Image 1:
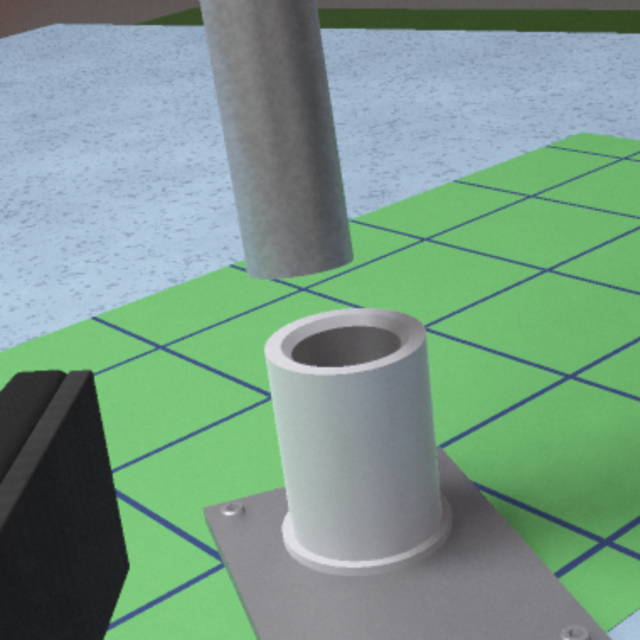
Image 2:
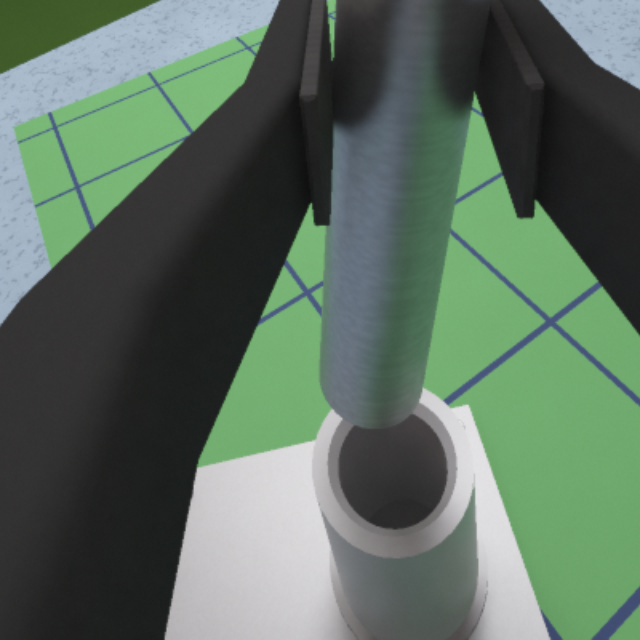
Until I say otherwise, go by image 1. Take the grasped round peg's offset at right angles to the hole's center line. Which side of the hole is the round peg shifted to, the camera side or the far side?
The camera side, 2 mm.

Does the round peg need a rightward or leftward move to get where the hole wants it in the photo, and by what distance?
Rightward, 6 mm

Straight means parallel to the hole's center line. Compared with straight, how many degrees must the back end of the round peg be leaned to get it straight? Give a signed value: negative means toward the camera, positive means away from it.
-10°

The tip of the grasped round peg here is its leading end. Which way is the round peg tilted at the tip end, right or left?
Right

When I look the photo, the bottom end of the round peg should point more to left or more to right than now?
left
